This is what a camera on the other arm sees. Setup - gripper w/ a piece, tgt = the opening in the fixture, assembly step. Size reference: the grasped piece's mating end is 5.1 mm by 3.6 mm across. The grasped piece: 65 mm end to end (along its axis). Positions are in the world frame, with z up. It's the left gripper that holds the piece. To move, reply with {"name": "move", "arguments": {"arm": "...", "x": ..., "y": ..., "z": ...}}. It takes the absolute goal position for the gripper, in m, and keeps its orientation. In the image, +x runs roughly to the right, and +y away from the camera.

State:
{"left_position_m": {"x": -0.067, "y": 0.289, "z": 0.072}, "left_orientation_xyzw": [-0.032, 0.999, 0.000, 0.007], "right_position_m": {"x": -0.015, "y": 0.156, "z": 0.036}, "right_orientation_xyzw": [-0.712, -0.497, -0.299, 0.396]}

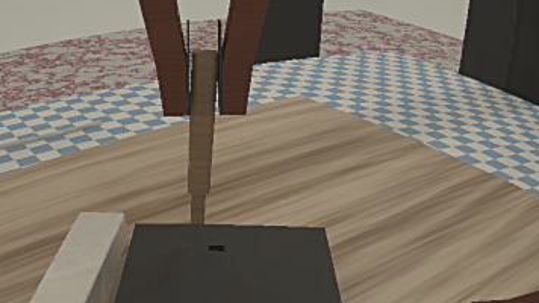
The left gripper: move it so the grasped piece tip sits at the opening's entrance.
{"name": "move", "arguments": {"arm": "left", "x": -0.060, "y": 0.287, "z": 0.062}}

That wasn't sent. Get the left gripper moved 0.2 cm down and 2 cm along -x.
{"name": "move", "arguments": {"arm": "left", "x": -0.087, "y": 0.289, "z": 0.070}}
